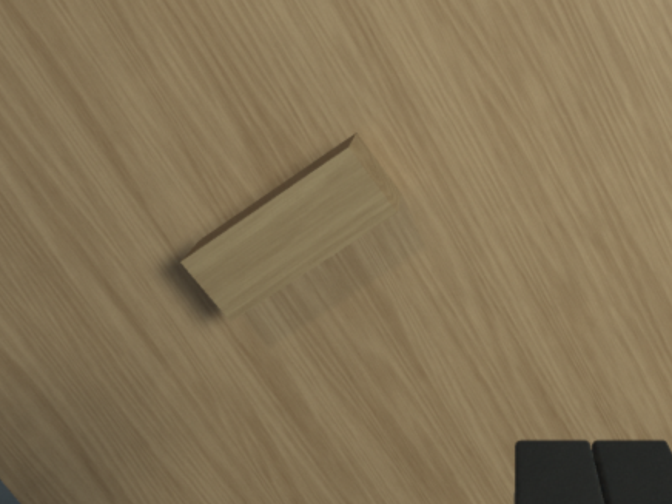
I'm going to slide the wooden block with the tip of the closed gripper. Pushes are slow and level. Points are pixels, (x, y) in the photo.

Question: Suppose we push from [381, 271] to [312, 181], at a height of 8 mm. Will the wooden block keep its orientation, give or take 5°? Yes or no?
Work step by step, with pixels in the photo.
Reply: In the photo, it goes mostly up.
The center of mass is at [293, 227].
The push's line passes right of the center of mass.
Pushing up, right of the center of mass, turns it counterclockwise.
Answer: No
